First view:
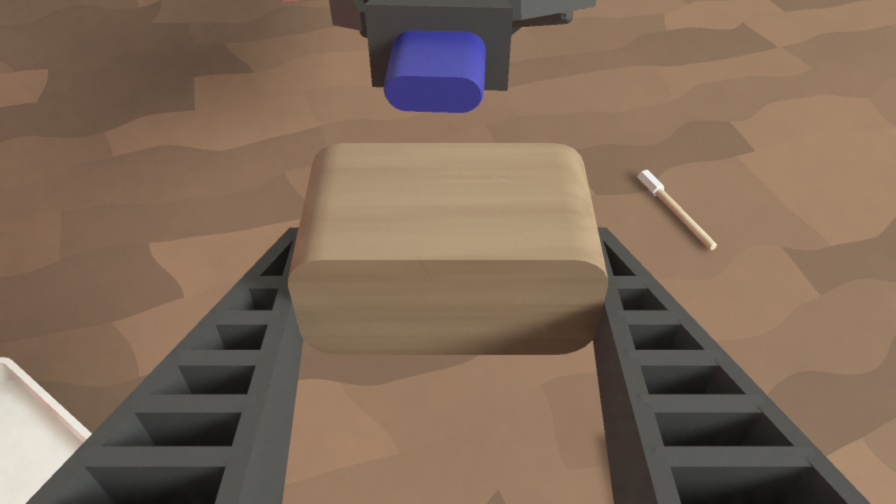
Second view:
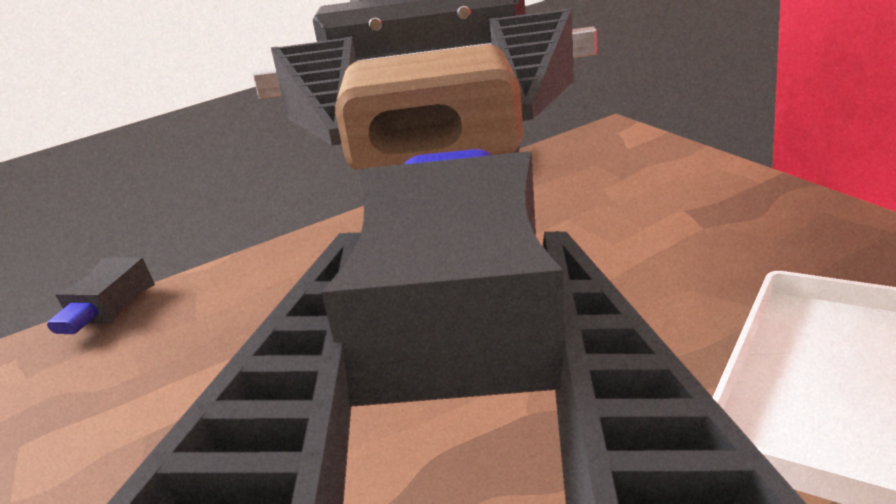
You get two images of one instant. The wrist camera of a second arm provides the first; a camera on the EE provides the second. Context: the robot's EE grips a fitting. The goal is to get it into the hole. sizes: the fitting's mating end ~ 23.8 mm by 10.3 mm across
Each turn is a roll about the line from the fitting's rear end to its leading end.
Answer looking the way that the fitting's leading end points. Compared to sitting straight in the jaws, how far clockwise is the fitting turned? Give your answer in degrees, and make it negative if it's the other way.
-6
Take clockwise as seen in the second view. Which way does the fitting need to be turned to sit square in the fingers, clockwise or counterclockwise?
clockwise
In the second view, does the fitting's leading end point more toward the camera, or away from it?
away
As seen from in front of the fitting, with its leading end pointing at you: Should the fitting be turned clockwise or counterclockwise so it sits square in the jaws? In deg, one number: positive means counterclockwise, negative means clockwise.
6
